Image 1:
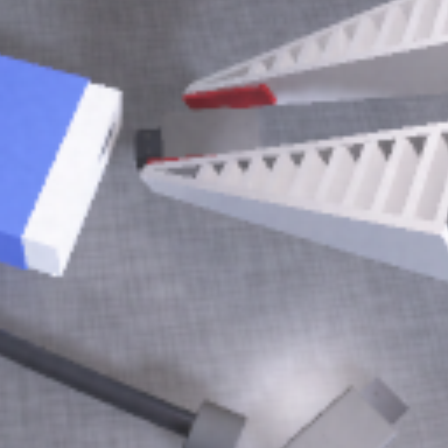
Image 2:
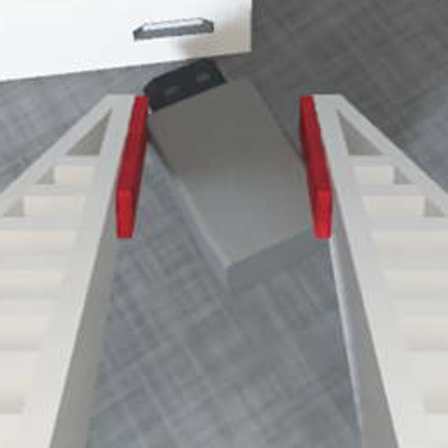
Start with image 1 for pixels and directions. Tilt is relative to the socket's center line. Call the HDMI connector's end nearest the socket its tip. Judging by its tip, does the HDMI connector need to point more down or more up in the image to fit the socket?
up
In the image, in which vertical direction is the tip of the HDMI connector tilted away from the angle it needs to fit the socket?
Down
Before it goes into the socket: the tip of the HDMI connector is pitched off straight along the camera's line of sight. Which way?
Toward the lens
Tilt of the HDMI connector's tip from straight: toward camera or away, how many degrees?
Toward, 2°
